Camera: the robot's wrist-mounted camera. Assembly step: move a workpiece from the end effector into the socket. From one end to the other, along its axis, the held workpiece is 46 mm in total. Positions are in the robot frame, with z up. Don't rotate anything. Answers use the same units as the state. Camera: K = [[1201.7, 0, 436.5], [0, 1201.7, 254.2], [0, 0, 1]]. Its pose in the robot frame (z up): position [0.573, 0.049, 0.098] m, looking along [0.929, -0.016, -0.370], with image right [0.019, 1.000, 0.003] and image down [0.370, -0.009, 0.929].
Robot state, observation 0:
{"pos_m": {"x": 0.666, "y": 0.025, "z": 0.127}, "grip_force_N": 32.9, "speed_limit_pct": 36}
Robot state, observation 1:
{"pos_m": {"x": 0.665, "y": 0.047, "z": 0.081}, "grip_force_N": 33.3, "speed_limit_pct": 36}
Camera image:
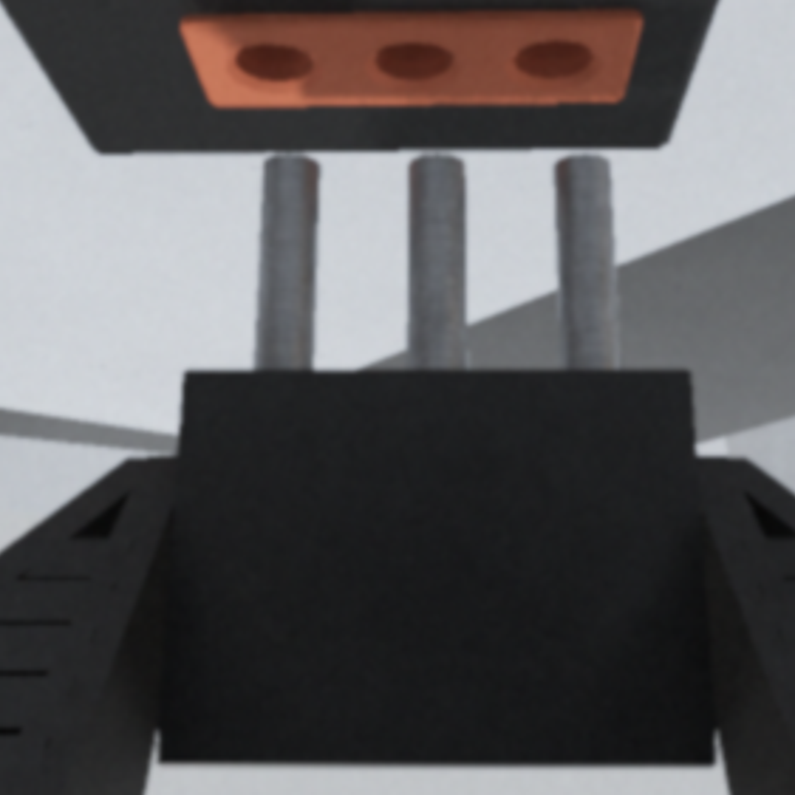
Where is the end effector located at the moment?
{"x": 0.665, "y": 0.047, "z": 0.081}

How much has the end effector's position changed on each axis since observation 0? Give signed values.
{"x": -0.001, "y": 0.022, "z": -0.046}
